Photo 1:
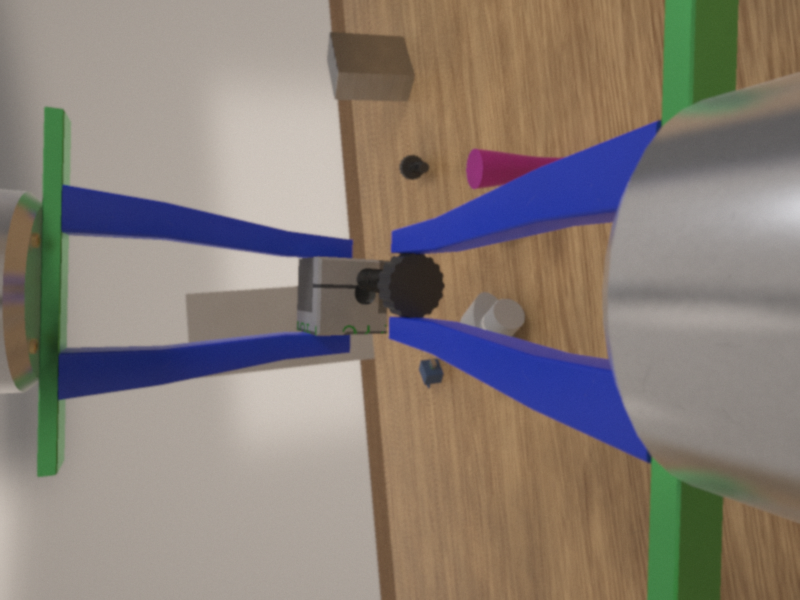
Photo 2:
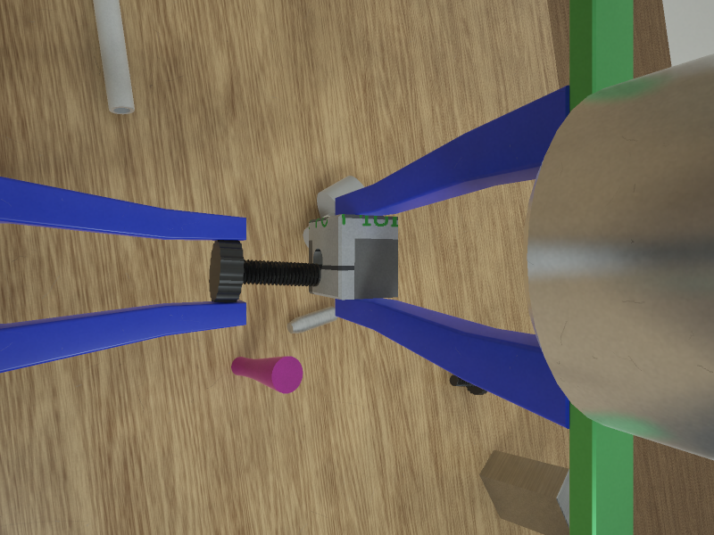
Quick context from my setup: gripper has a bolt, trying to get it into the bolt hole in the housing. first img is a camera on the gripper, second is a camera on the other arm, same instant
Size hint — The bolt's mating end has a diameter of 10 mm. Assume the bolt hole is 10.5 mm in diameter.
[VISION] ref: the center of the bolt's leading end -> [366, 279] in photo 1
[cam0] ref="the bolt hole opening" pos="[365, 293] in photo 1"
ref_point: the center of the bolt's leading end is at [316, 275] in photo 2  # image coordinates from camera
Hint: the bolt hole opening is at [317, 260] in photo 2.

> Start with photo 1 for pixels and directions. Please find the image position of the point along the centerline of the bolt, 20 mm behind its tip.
[388, 282]
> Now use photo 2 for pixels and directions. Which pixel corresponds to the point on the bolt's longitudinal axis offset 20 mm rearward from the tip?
[270, 273]
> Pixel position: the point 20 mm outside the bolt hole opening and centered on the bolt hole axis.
[271, 260]
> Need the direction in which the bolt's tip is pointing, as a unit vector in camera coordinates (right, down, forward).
[0.89, 0.06, 0.45]
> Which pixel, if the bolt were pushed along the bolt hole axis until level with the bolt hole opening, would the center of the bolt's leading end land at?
[317, 275]
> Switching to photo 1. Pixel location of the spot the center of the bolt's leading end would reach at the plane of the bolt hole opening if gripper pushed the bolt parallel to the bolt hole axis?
[365, 279]
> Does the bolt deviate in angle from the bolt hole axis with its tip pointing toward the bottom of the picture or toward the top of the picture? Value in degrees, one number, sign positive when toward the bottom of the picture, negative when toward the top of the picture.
-3
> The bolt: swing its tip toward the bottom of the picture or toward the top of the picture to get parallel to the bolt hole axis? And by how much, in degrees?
3 degrees down
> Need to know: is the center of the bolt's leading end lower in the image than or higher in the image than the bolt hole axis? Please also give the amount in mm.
6.0 mm higher
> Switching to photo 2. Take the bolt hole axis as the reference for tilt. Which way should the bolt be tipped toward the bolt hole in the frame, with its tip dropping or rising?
rising
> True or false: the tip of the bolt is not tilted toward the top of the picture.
True
